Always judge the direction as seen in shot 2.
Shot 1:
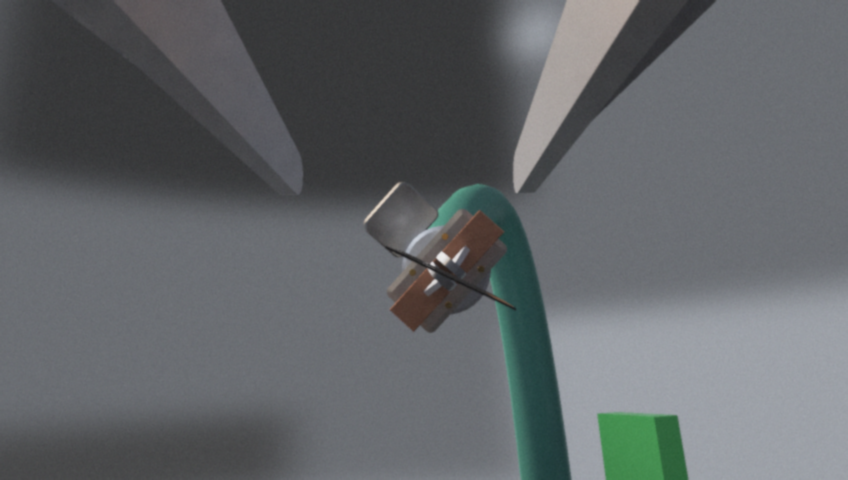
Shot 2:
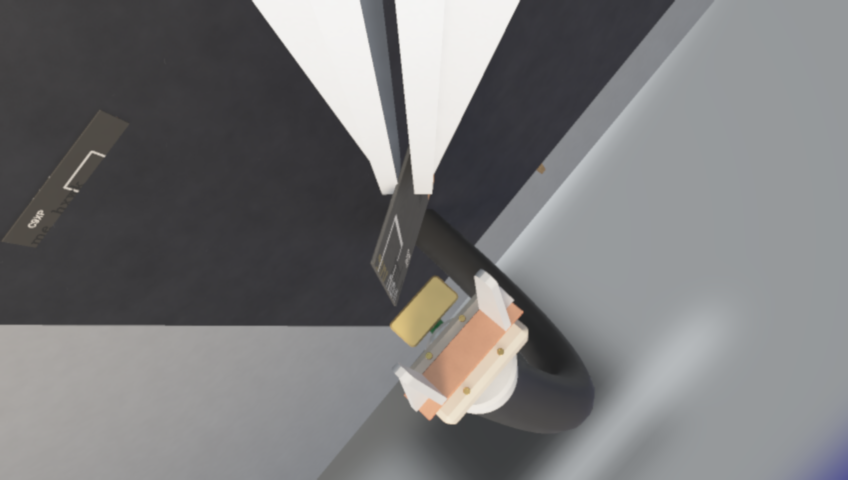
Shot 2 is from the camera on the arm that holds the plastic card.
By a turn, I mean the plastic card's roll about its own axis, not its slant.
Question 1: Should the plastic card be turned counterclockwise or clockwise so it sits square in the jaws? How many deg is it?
counterclockwise, 16.6°
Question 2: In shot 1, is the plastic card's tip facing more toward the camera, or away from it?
toward
